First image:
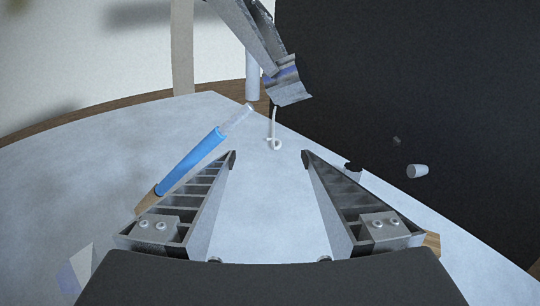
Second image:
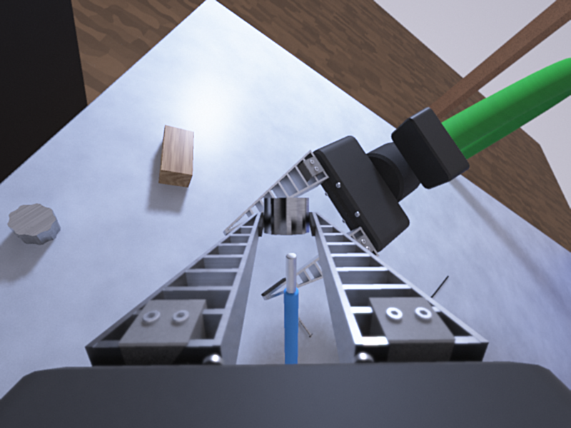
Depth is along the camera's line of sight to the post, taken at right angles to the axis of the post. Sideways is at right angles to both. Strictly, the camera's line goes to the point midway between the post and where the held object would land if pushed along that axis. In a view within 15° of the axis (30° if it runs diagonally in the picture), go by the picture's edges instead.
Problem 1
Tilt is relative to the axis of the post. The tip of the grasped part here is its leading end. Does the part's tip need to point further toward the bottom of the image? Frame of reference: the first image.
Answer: Yes
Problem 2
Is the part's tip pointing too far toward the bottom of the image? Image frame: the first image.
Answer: No
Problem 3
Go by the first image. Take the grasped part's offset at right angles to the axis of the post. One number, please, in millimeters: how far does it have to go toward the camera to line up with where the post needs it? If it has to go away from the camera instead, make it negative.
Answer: +4 mm
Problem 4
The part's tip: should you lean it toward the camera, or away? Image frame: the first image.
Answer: toward
